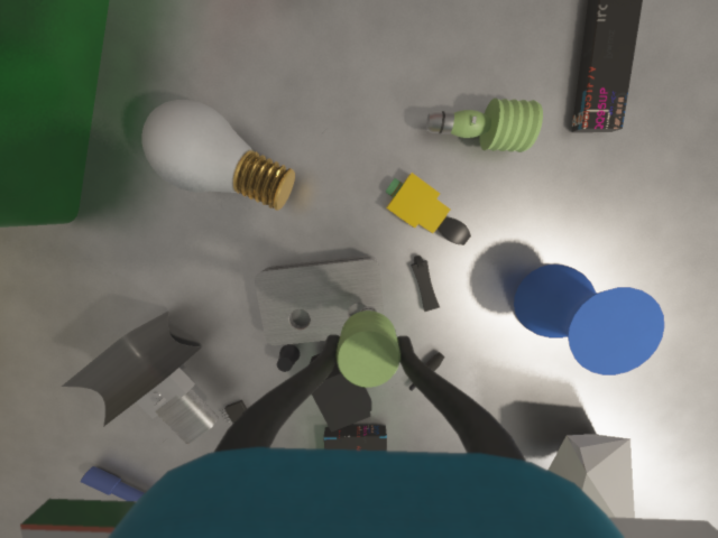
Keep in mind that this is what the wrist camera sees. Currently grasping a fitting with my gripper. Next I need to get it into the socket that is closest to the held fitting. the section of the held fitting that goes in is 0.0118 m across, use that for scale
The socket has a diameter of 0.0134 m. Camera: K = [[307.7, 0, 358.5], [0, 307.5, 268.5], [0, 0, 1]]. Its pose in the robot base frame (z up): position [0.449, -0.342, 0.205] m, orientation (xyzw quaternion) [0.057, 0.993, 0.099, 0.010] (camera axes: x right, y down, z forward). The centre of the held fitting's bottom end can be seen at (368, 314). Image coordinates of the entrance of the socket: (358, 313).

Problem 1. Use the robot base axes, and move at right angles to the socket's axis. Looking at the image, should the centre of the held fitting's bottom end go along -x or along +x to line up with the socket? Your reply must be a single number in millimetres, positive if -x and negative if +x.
-6.6
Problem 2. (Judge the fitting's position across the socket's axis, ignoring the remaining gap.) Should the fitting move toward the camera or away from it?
away
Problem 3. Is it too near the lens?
Yes
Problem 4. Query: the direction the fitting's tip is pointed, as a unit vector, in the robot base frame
[-0.02, 0.02, -1.00]
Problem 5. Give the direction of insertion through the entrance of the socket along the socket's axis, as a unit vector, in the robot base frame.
[0.00, 0.00, -1.00]
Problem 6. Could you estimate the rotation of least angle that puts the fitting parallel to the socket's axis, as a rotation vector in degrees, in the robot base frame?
[-1, -1, 0]
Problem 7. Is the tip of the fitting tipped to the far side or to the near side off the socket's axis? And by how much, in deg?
far side, 1 degree
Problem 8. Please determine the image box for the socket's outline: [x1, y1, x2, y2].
[348, 303, 368, 323]
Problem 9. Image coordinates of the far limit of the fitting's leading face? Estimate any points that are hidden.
(368, 320)
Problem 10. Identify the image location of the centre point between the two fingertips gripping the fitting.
(368, 340)
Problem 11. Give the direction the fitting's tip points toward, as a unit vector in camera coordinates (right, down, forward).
[0.03, -0.18, 0.98]
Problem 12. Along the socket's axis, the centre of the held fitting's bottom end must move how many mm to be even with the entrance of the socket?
10.4 mm
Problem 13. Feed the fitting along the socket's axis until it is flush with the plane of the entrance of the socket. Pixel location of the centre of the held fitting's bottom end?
(368, 308)
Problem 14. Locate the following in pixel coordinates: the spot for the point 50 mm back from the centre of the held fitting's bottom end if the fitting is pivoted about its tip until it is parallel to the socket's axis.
(370, 351)
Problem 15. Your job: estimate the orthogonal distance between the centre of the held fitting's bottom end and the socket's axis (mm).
7.1 mm
